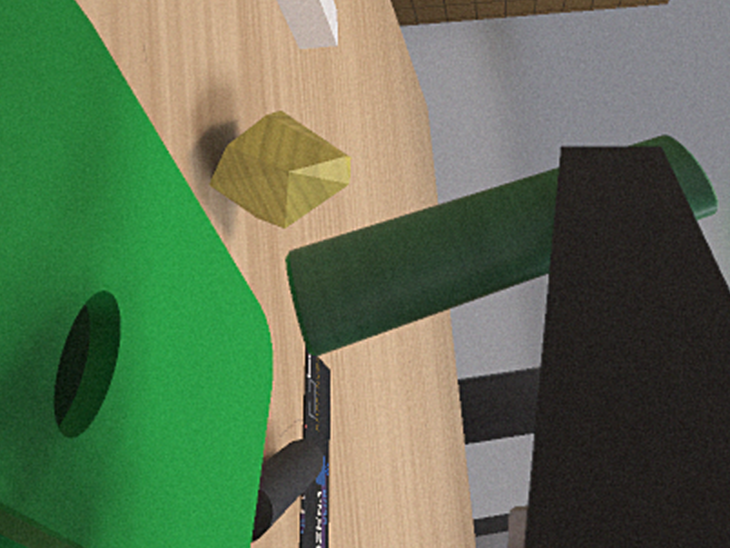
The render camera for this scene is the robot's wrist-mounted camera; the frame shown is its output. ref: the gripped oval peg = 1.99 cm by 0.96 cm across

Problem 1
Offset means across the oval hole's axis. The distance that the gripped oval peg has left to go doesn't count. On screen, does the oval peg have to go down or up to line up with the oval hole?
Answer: Down
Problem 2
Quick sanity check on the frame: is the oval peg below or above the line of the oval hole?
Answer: Above
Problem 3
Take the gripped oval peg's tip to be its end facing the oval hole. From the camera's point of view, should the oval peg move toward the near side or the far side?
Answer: Toward the near side.
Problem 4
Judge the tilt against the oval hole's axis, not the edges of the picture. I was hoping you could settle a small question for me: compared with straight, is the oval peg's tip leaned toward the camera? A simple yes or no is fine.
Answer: Yes
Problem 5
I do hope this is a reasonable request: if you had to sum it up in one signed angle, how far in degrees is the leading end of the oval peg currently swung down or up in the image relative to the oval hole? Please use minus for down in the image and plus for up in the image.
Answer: -12°
